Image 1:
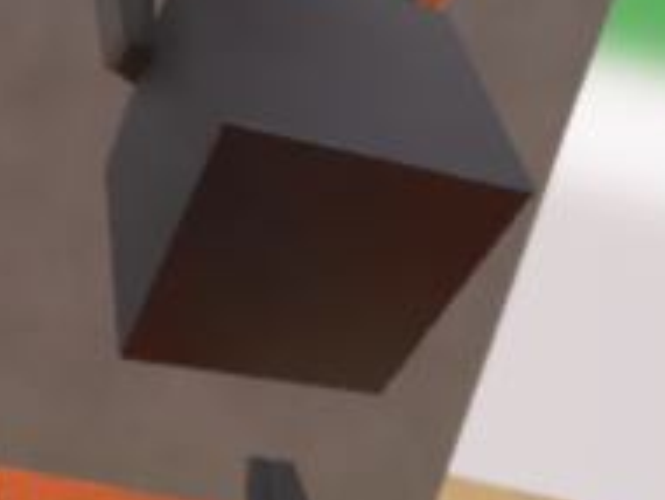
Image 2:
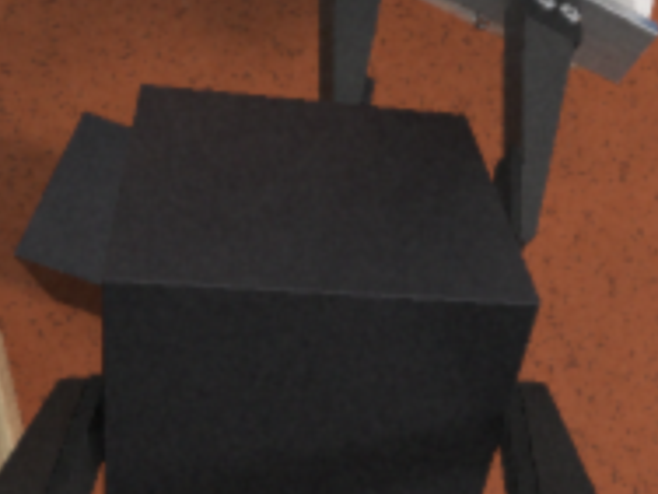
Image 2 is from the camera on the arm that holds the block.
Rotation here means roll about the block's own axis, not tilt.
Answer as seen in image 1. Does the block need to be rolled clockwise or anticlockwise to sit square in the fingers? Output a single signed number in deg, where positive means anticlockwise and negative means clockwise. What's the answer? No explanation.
-8

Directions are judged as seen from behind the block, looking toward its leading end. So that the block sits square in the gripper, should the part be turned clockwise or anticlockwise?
anticlockwise

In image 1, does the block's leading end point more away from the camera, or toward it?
toward

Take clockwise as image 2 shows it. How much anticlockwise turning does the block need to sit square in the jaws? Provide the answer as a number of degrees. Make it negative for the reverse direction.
8

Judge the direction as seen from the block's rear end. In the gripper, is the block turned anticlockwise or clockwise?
clockwise
